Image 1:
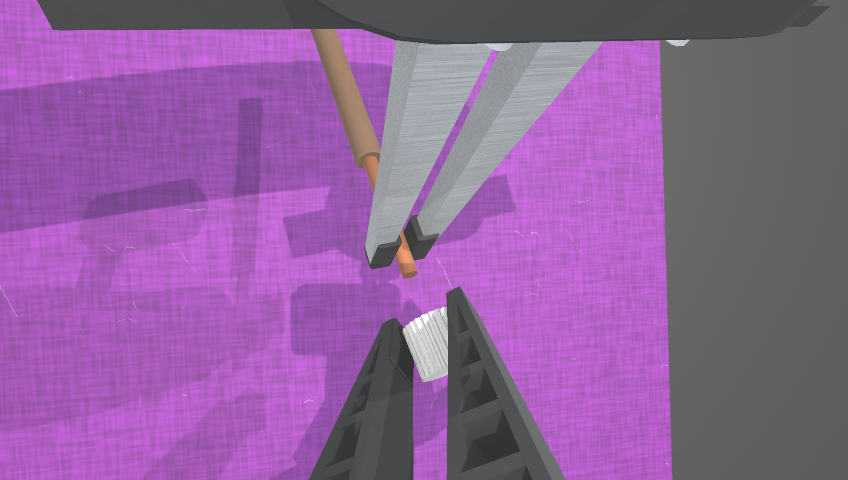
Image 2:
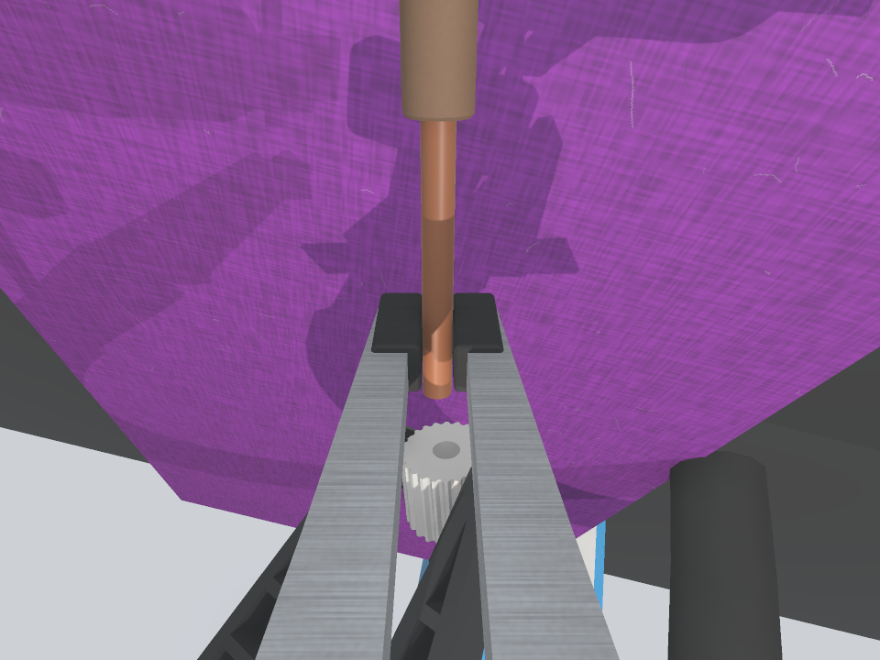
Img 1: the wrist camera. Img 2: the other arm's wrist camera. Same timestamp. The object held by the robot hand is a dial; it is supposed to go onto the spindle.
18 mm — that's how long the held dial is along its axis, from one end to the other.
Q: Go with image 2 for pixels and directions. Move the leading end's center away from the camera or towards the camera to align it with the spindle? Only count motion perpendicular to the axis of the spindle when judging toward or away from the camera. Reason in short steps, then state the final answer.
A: Image 2: leading end at (446, 449), spindle at (437, 391)
Image 1: leading end at (429, 319), spindle at (410, 274)
Let g be the gap along the axis, d the offset away from image 2's camera, and s the offset to the right in image 2
s ≈ 2.1 mm
In image 2 it looks 13.0 mm out along the axis: 0.83 g - 0.56 d + 0.01 s = 13.0
In image 1 it looks 17.2 mm out along the axis: 0.94 g + 0.33 d + 0.12 s = 17.2
Solving: g = 17.2 mm, d = 2.3 mm
Answer: towards
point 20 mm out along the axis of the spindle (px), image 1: (428, 326)
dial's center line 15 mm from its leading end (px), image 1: (447, 359)
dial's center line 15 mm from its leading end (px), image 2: (449, 500)
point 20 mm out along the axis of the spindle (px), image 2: (436, 466)
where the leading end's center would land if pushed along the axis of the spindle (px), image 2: (447, 384)
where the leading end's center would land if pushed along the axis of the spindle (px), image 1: (414, 276)
